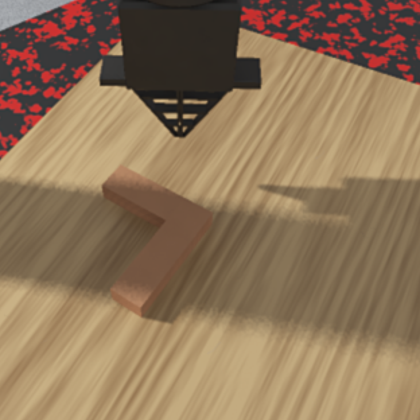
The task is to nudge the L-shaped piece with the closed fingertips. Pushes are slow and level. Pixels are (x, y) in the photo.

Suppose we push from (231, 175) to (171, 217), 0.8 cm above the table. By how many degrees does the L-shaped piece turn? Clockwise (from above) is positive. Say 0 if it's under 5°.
0
